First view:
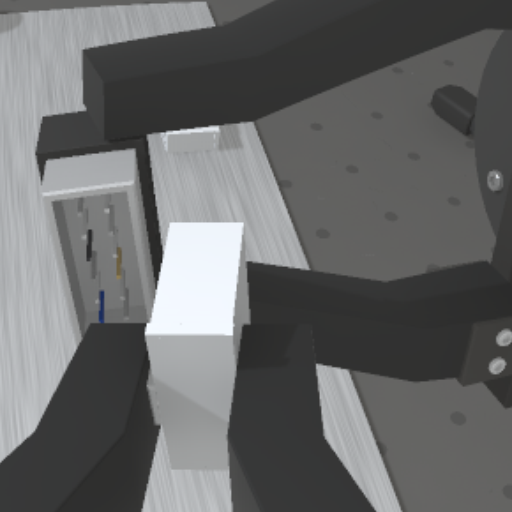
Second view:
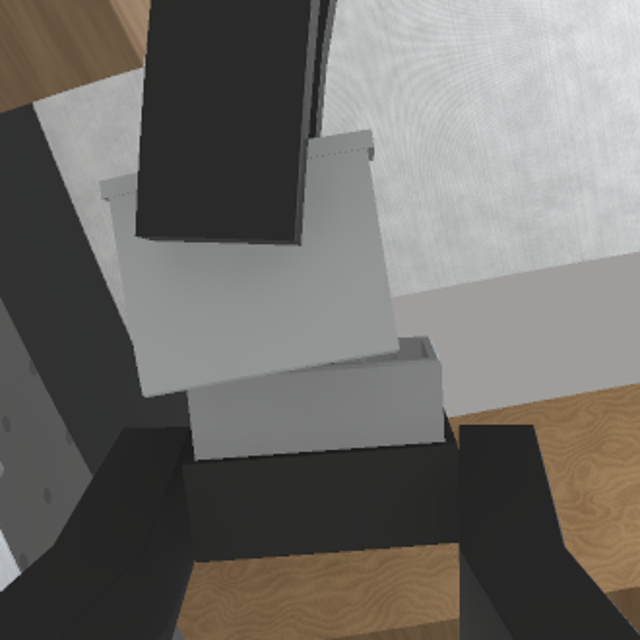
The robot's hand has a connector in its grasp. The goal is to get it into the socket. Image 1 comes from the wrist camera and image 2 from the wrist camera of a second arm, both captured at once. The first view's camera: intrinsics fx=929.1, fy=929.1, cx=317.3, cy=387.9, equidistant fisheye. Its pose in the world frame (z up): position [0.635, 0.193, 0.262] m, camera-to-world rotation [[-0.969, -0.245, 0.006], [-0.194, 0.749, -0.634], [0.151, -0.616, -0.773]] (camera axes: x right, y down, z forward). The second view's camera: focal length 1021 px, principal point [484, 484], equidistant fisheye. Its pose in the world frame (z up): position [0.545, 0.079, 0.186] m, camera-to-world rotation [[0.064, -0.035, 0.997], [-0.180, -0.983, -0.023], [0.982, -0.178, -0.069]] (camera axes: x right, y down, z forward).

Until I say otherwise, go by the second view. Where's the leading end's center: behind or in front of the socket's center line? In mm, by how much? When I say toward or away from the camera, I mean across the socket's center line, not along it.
17 mm in front

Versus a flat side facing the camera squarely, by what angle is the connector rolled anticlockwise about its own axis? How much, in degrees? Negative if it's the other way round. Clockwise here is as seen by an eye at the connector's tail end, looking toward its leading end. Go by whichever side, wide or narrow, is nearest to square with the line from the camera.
-6

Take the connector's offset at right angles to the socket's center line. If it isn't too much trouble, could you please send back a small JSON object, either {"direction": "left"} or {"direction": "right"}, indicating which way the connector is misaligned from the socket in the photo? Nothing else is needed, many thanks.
{"direction": "left"}

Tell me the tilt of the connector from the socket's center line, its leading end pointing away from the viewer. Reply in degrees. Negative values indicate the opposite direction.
-10

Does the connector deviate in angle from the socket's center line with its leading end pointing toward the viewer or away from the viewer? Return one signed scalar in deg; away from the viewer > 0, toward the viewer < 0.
-10

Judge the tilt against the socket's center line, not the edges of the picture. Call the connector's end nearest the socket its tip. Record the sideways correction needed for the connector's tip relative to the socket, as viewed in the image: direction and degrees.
Left, 5°

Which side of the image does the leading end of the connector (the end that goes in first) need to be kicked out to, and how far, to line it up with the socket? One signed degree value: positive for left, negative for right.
5°
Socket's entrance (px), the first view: [103, 273]
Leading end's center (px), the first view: [213, 290]
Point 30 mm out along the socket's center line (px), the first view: [100, 405]
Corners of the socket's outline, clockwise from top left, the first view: [51, 201], [126, 191], [151, 339], [84, 347]
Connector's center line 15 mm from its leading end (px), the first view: [204, 360]
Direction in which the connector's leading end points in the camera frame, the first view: [0.01, -0.76, 0.65]
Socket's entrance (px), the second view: [313, 355]
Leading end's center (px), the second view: [274, 370]
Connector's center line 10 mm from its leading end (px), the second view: [259, 282]
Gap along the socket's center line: 3 mm
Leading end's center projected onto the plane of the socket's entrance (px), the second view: [276, 392]
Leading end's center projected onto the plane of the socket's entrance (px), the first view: [212, 281]
